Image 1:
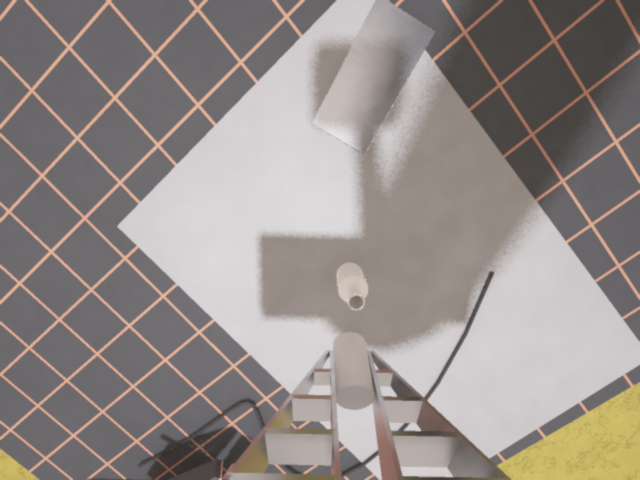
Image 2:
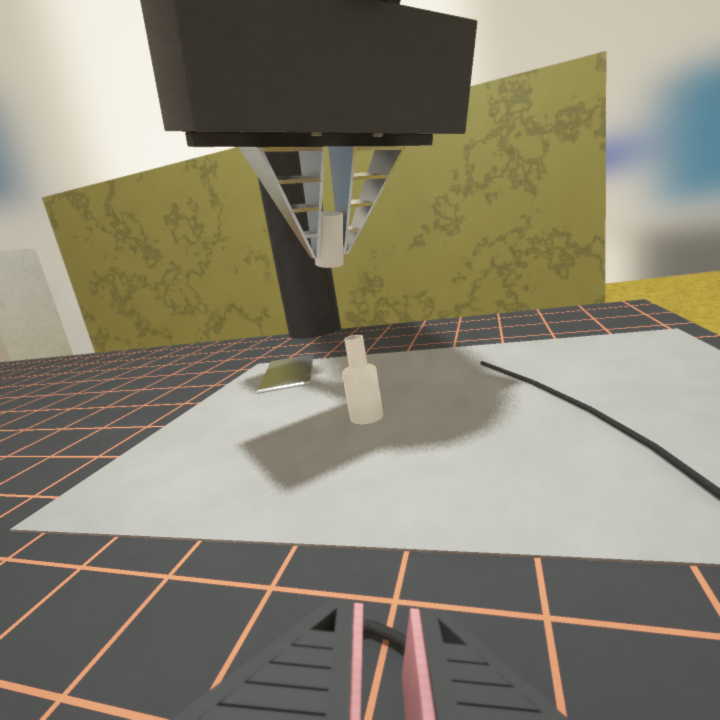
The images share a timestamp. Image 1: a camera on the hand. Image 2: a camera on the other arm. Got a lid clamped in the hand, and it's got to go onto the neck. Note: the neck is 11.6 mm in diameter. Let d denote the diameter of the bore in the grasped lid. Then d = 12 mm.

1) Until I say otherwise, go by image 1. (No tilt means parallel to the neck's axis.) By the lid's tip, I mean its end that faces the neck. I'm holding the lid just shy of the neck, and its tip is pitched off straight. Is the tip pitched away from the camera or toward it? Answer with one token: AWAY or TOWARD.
TOWARD
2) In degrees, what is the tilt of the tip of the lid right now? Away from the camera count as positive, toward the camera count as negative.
-15°
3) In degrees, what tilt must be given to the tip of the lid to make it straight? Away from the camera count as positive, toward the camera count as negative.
+15°
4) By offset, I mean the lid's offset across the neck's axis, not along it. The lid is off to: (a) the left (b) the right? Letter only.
a
